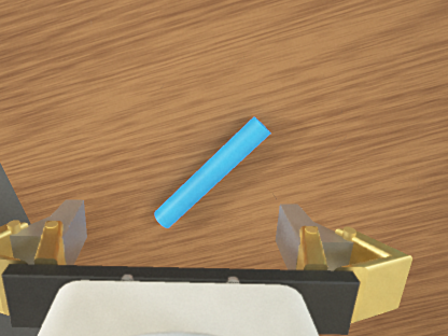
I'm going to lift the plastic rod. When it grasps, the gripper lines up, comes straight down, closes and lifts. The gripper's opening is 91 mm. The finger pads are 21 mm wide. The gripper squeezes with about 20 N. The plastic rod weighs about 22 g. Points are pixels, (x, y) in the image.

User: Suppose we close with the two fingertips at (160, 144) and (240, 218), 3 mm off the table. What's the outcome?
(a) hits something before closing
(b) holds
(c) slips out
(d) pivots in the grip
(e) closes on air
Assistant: b
